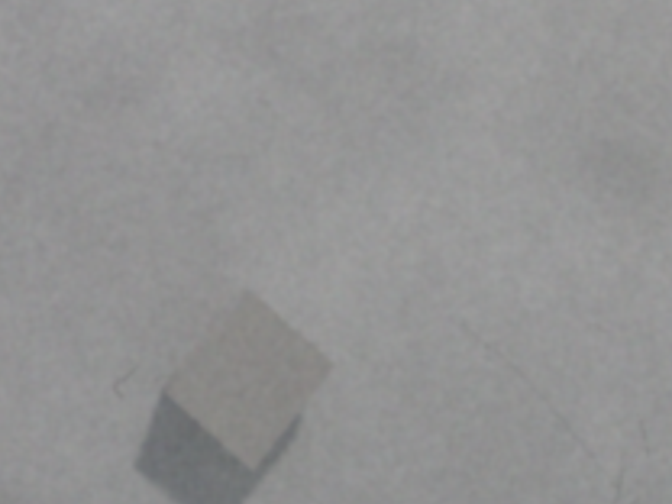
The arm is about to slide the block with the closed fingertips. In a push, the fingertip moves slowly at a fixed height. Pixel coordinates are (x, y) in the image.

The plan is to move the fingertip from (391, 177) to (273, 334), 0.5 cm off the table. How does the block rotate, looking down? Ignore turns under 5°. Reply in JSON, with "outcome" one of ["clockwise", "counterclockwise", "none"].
{"outcome": "none"}
